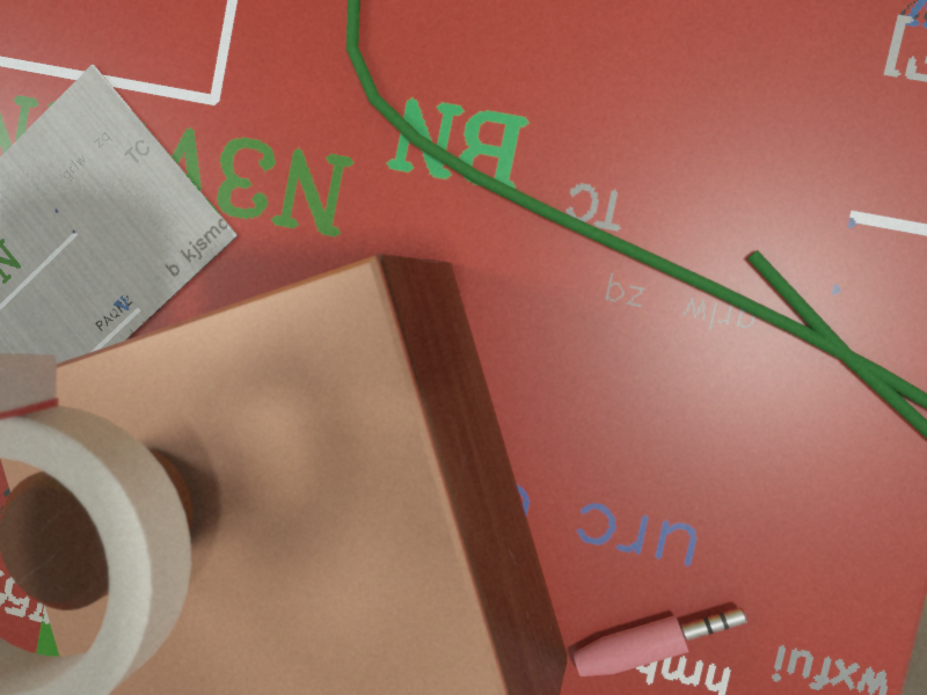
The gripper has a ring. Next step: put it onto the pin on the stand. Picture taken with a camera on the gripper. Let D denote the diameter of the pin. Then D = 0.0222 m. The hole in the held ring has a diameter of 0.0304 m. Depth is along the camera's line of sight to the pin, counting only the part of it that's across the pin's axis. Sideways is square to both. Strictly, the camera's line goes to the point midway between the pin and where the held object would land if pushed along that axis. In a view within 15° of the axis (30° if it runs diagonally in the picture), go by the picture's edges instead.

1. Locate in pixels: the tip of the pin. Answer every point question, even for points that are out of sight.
[47, 545]
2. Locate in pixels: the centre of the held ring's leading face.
[52, 550]
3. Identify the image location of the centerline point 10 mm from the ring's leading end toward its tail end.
[1, 573]
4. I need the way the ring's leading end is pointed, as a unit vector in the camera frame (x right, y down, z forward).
[0.10, -0.03, 0.99]
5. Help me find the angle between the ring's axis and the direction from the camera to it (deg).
37
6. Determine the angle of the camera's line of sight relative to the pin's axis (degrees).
46
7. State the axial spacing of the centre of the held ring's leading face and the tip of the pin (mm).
7.0
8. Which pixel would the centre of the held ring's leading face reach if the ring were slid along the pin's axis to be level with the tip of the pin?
[87, 534]
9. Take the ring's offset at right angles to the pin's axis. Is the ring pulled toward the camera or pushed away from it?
pulled
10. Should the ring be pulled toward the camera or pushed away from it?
pushed
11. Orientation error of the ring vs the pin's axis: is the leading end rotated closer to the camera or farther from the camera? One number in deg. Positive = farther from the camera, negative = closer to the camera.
9
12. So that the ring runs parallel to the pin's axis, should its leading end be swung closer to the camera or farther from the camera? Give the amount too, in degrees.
9 deg closer
